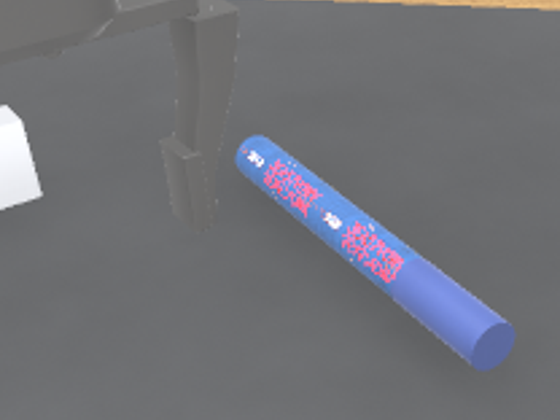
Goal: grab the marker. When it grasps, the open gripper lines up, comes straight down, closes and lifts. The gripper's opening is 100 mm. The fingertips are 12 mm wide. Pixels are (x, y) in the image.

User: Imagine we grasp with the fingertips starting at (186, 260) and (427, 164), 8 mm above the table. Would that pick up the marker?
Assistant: Yes.
